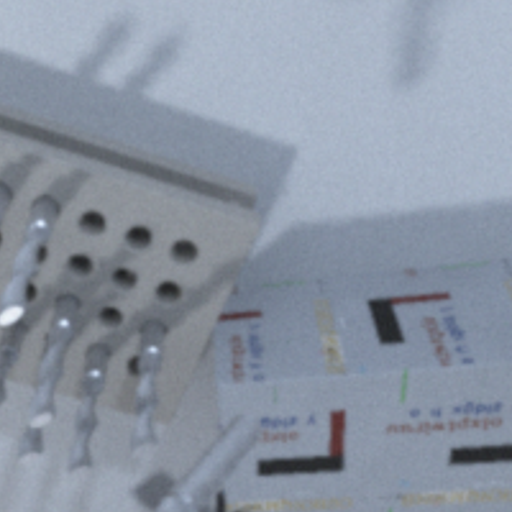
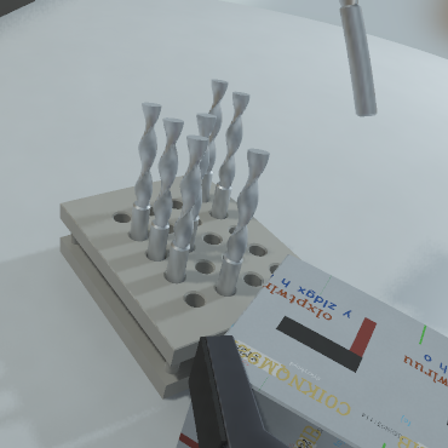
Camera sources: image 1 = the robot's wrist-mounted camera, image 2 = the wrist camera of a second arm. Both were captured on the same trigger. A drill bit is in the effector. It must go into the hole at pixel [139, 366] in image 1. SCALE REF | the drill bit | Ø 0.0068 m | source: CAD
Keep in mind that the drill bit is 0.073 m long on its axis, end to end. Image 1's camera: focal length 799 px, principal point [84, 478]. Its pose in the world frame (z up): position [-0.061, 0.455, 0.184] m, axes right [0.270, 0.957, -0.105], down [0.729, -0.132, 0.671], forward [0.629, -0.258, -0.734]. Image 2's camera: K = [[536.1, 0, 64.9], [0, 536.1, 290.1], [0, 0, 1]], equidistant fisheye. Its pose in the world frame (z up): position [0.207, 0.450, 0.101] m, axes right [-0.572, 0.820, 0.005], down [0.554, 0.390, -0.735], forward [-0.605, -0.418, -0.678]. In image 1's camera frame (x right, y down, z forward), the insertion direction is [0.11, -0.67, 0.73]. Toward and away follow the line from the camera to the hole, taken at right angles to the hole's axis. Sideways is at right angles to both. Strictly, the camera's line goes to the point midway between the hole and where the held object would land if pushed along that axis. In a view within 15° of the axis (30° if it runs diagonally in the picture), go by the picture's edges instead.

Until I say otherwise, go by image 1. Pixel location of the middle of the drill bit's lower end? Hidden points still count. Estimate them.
[247, 426]
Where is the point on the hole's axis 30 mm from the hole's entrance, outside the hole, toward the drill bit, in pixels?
[133, 426]
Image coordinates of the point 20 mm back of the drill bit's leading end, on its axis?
[208, 474]
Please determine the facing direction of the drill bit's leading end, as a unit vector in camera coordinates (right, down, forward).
[0.53, -0.51, 0.68]
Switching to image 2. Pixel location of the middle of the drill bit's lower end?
[366, 115]
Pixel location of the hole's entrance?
[195, 299]
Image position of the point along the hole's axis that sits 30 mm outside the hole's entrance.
[210, 228]
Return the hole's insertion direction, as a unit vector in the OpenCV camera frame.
[0.00, 0.74, 0.68]
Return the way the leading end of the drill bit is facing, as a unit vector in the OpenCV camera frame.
[0.20, 0.92, 0.32]
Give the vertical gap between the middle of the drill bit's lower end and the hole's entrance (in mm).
71.3
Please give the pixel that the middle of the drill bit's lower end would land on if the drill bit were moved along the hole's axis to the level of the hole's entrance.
[306, 293]
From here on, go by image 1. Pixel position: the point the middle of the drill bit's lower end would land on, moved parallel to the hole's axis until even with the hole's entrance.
[236, 266]
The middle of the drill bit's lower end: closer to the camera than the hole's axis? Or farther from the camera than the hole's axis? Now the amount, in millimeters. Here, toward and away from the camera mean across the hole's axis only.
33.5 mm closer
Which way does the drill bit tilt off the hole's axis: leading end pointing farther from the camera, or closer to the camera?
Farther
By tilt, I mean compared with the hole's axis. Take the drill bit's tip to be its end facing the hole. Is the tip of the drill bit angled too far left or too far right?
Too far right
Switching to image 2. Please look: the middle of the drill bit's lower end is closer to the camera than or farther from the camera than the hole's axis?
Farther
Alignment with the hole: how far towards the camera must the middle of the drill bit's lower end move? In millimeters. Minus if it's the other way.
22.0
